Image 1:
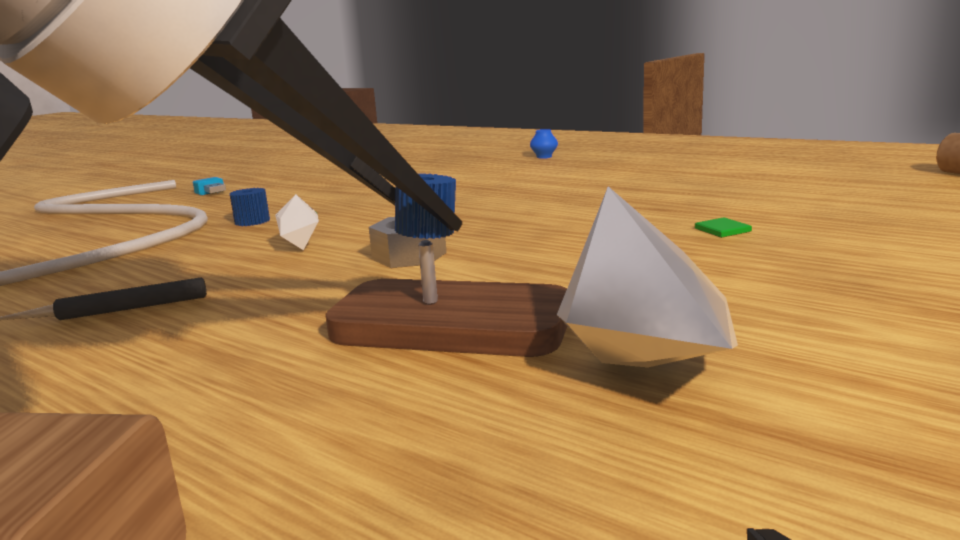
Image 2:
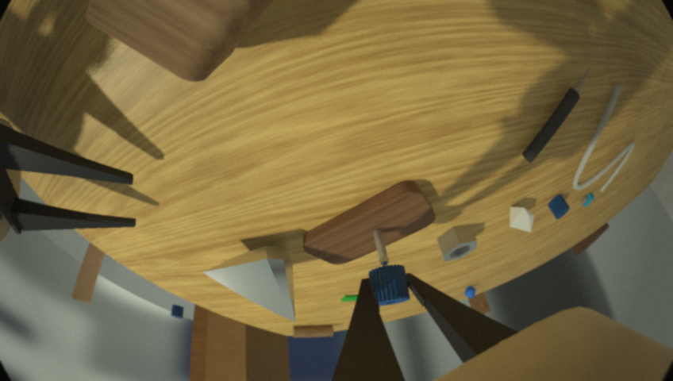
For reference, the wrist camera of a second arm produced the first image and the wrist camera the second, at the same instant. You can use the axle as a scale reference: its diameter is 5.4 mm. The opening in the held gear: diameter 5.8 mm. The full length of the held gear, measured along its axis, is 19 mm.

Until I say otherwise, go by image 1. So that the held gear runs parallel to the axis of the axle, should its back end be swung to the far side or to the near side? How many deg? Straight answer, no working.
1 deg to the near side

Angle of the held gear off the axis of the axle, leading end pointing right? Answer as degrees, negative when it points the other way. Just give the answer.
-7

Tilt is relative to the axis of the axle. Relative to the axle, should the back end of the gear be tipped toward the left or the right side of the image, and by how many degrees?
Toward the left side, 7 degrees

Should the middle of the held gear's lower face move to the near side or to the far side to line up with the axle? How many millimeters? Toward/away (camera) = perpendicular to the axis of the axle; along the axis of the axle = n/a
0.1 mm to the near side
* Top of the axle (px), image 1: [425, 241]
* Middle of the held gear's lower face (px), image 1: [424, 231]
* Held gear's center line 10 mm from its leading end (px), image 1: [425, 204]
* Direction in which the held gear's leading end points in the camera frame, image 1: [-0.05, 0.96, 0.28]
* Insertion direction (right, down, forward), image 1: [0.06, 0.95, 0.31]
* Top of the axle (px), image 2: [385, 264]
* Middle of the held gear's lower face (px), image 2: [386, 270]
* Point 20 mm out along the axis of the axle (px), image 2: [392, 296]
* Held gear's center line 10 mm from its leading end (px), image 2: [389, 286]
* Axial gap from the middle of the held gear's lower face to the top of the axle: 3.8 mm
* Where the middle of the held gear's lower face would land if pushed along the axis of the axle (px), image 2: [385, 264]
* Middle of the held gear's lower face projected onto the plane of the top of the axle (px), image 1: [425, 241]

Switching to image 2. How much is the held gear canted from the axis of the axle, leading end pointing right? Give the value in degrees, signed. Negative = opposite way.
4

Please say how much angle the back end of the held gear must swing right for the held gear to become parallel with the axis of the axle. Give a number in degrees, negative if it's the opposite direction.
4
